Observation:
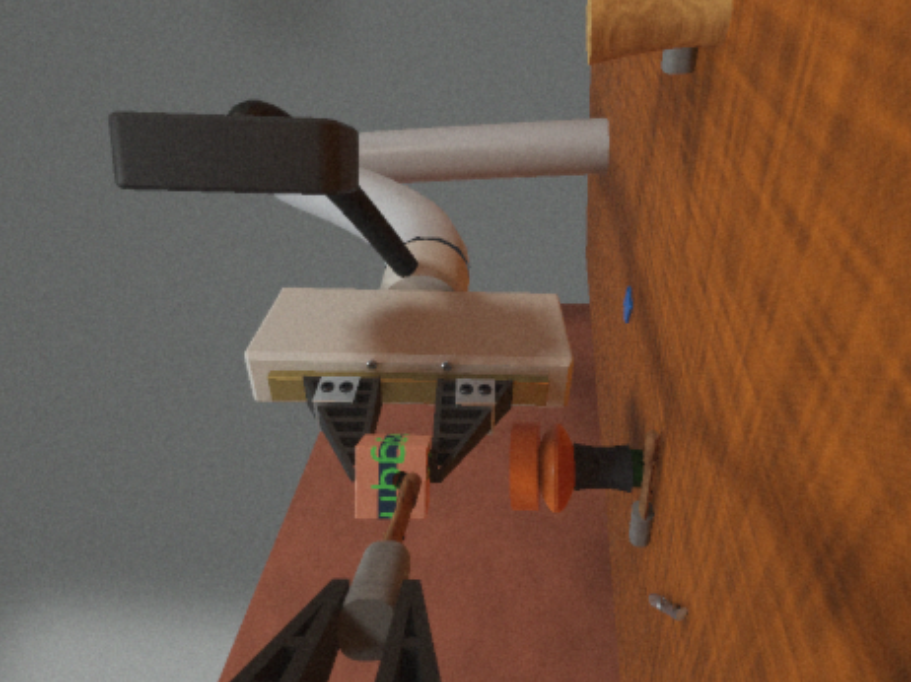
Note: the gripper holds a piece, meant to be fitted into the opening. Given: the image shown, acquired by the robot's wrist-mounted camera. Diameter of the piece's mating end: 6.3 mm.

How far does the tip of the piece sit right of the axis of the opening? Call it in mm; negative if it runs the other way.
3.4

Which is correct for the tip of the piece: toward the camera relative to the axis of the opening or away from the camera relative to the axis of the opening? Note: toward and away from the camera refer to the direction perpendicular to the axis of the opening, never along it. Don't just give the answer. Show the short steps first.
Tip at [412, 480], opening at [402, 480]
Gap along the axis ≈ 7.5 mm
Pushed straight in, it lands at [414, 473]
Its miss has a component of 10.5 px toward the camera
Scale that way ≈ 2.82 px/mm
Offset = 10.5 / 2.82 = 3.7 mm
Final answer: toward
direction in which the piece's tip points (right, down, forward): [-0.02, 0.01, 1.00]
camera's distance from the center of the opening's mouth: 21.3 cm
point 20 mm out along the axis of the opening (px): [395, 501]
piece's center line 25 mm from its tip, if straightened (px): [404, 508]
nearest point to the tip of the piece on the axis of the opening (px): [399, 488]
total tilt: 0°
